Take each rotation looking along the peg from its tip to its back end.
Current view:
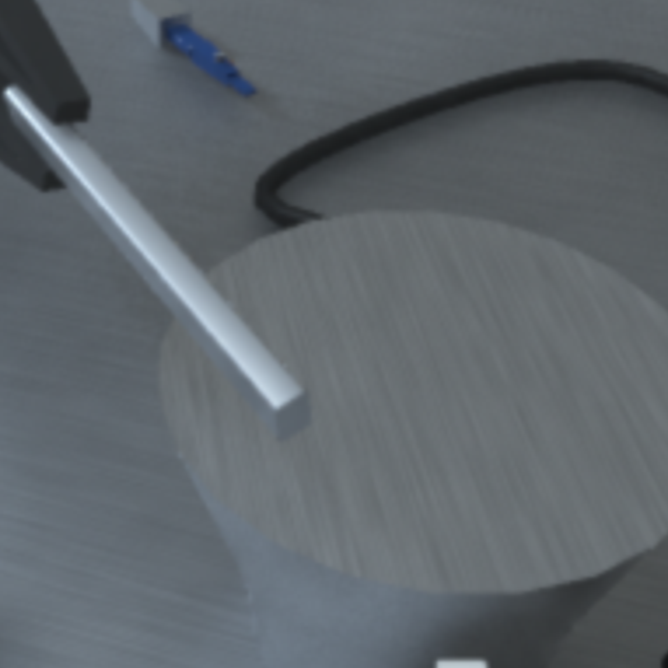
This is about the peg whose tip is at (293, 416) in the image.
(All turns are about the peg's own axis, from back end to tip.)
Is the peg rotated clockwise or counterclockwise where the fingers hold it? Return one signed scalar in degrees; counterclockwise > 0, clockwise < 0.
+23
